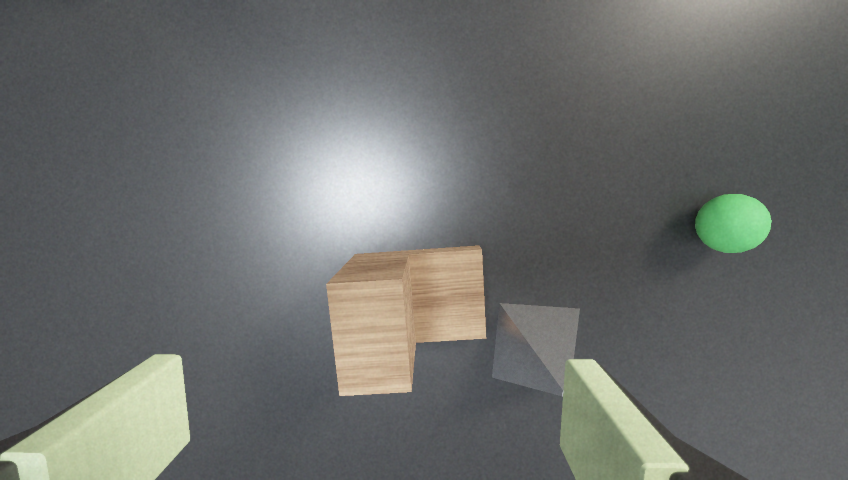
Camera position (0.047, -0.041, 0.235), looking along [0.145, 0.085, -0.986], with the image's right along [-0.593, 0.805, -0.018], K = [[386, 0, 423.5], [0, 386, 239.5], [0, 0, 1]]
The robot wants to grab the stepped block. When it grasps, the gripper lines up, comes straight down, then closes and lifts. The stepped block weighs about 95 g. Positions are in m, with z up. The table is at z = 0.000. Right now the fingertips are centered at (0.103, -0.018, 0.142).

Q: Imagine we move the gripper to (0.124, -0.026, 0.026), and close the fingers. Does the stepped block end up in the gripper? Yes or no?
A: Yes

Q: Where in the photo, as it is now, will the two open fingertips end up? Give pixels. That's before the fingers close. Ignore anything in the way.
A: (283, 302) and (457, 303)

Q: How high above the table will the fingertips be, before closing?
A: 0.026 m

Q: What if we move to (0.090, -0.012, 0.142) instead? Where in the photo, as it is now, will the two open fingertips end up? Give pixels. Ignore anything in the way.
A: (231, 376) and (612, 381)

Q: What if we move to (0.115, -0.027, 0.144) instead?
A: (131, 417) and (508, 422)

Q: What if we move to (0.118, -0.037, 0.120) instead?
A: (156, 362) and (463, 365)

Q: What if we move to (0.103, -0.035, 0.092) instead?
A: (229, 301) and (484, 303)
